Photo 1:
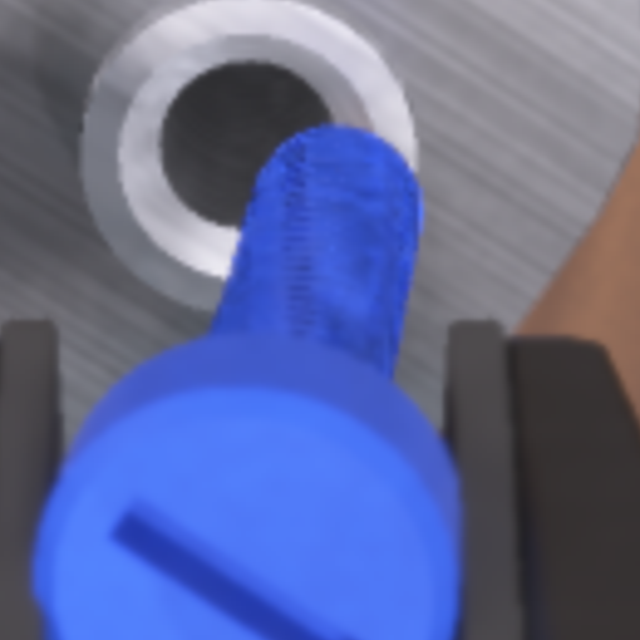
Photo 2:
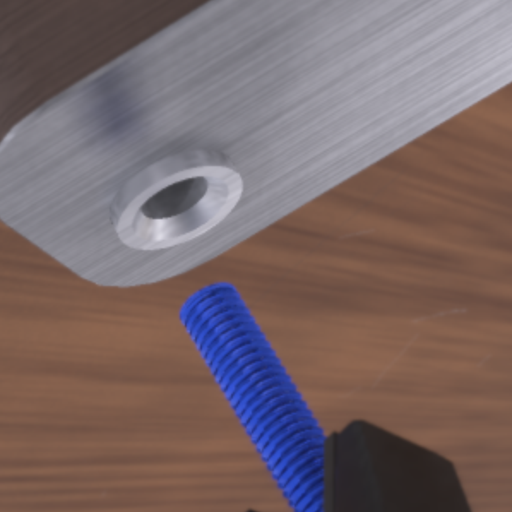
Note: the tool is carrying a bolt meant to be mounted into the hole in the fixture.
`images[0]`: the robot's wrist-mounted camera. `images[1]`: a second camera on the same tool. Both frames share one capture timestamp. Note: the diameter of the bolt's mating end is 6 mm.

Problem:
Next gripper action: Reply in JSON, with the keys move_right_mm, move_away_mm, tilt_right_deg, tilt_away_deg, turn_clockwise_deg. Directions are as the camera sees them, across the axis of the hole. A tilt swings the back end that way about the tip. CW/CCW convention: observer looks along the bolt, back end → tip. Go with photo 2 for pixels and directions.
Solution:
{"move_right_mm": 1.6, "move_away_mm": -2.9, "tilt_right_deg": -4, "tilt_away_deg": 4, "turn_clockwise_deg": 0}
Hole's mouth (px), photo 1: (247, 157)
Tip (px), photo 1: (339, 202)
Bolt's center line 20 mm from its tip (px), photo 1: (289, 405)
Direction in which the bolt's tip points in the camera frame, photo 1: [0.10, -0.26, 0.96]
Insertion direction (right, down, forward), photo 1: [0.00, -0.27, 0.96]
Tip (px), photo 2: (207, 302)
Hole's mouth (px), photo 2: (180, 209)
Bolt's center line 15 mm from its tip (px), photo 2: (284, 432)
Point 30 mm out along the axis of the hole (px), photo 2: (320, 490)
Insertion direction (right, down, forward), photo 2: [-0.43, -0.83, 0.35]
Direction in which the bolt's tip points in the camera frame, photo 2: [-0.49, -0.77, 0.40]
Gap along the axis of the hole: 8.3 mm
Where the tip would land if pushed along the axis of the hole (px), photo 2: (171, 230)
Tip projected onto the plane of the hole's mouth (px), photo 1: (334, 132)

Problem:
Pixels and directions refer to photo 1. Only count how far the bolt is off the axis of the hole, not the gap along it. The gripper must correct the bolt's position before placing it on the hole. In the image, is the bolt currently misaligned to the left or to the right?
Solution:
To the right

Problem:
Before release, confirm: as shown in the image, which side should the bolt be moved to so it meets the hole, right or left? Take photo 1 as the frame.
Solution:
Left

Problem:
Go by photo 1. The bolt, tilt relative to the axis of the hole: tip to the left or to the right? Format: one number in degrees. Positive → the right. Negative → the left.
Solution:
5.5

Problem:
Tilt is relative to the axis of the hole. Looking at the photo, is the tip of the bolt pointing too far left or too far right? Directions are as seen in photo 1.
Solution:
It's pointing too far right.
